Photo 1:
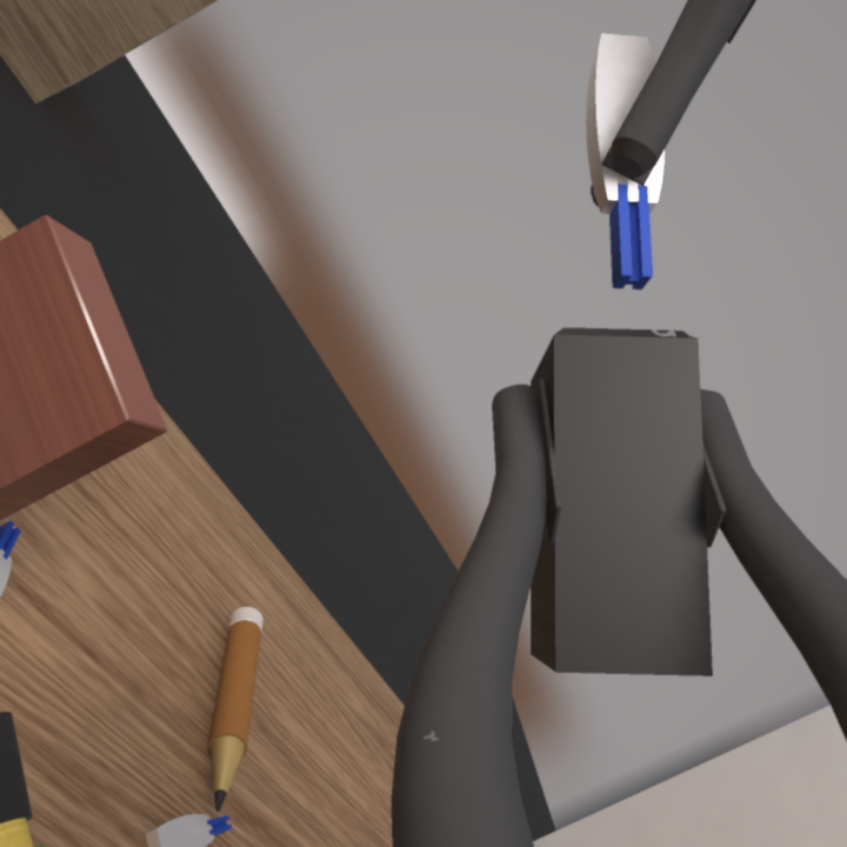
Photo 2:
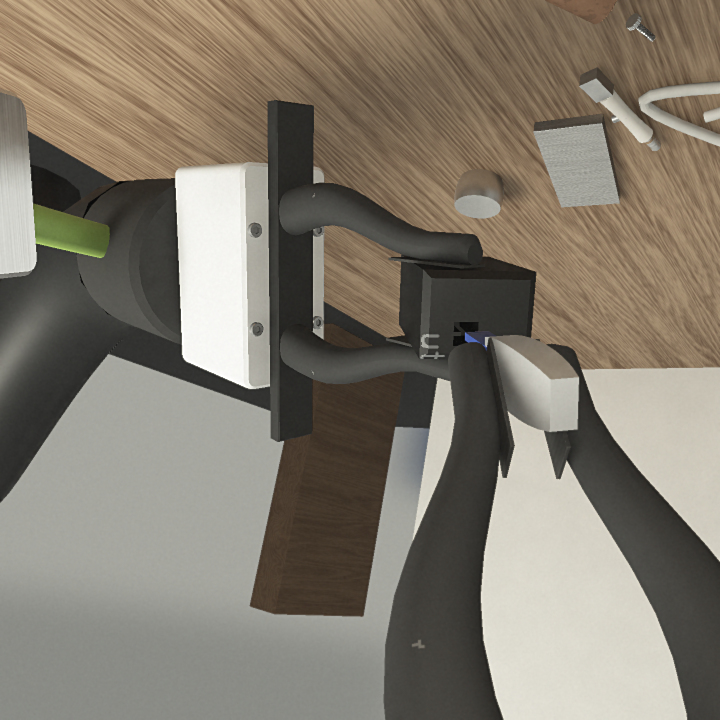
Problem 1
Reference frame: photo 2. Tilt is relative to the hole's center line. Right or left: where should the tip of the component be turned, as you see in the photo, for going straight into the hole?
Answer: right

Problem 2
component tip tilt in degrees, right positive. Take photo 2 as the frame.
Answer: -4

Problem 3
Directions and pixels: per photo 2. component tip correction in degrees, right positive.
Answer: 4

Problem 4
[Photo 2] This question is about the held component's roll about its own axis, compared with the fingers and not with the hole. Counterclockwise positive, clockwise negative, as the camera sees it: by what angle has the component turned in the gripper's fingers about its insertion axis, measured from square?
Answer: 4°

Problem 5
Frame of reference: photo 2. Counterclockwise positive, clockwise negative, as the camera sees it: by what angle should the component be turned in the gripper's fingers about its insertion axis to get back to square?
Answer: -4°

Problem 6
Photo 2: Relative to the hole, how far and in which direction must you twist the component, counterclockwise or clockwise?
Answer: Twist it 4° clockwise.

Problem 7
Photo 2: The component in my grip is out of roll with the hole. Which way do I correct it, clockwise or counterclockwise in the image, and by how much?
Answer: Clockwise, by 4°.
